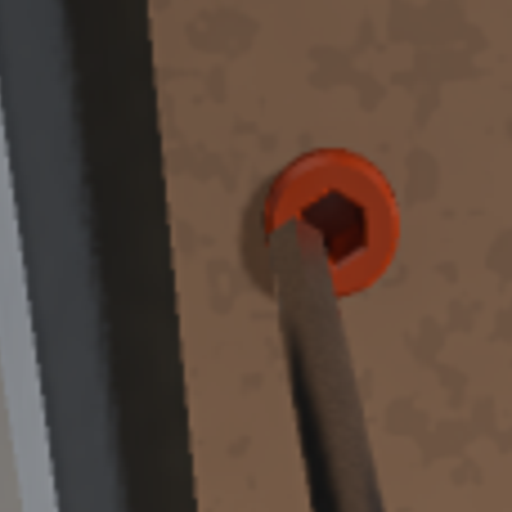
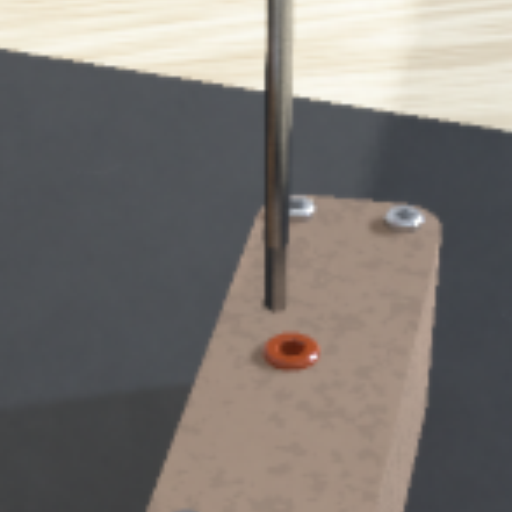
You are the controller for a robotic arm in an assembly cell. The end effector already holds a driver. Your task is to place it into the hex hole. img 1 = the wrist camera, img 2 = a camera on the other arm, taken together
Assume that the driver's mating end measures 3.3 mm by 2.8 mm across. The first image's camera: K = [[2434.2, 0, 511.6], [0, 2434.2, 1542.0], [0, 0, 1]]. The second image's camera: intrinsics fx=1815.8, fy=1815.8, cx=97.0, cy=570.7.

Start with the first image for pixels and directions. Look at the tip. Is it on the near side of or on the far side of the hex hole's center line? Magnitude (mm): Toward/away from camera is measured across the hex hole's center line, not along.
Near side, 1.5 mm
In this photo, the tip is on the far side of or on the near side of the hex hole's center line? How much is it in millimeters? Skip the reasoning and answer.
Near side, 1.5 mm
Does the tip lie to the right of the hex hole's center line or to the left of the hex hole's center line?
Left
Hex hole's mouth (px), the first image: (333, 230)
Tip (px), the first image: (295, 248)
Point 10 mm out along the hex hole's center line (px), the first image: (349, 300)
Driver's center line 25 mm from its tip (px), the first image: (336, 450)
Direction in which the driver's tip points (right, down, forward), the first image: [-0.14, -0.73, 0.67]
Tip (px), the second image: (275, 306)
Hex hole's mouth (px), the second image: (291, 347)
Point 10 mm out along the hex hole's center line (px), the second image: (292, 283)
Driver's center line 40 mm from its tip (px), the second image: (279, 19)
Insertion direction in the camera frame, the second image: [0.05, 0.74, 0.67]
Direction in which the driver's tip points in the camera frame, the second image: [0.05, 0.74, 0.67]
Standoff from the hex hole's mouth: 5.3 mm
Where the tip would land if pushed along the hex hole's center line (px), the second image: (275, 340)
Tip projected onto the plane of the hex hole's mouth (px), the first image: (287, 211)
